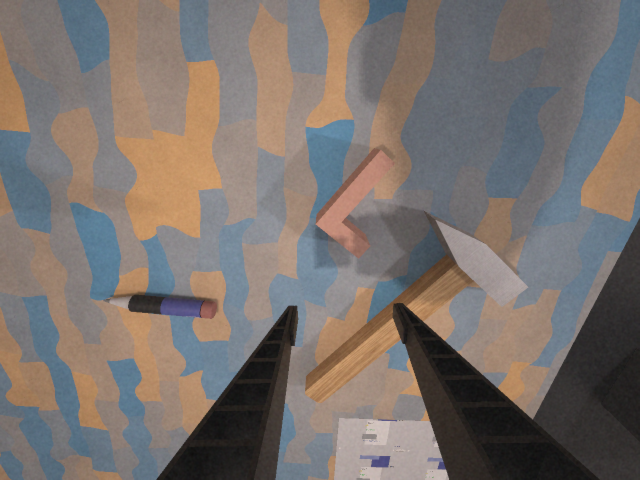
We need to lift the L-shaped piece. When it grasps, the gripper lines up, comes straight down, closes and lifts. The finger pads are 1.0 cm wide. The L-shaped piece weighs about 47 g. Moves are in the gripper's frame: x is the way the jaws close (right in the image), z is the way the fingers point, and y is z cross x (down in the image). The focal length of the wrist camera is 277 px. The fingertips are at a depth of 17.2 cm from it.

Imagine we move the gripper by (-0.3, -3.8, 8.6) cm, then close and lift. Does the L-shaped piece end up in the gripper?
Yes.
